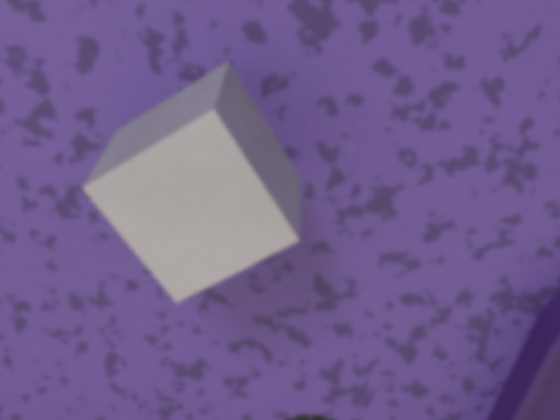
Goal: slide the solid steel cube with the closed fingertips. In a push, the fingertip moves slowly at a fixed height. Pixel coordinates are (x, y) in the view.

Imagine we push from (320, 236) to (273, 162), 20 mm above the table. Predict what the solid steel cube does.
It slides, and turns counterclockwise by about 30° (seen from above).
